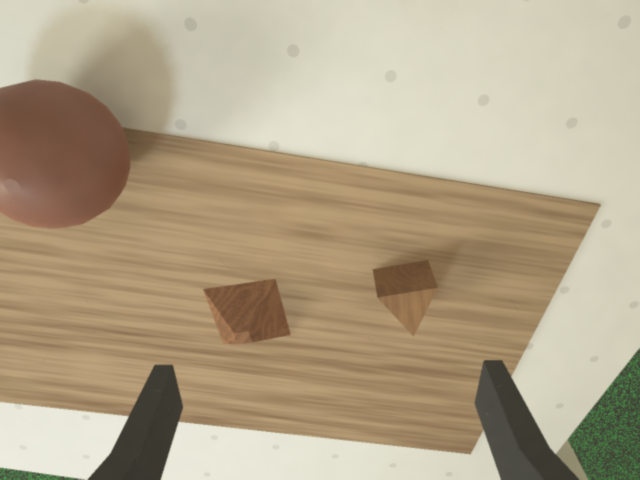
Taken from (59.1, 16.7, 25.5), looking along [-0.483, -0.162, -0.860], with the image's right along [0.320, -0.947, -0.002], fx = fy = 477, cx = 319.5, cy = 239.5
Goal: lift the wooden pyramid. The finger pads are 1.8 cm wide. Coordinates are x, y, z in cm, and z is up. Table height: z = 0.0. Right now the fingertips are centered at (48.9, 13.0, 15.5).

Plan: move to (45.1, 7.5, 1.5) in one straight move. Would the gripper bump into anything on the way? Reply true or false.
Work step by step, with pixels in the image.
Path of the gripper's tip: (328, 384) to (390, 268)
Height above the table: 15.5 cm to 1.5 cm
Nothing is in the way.
Answer: false
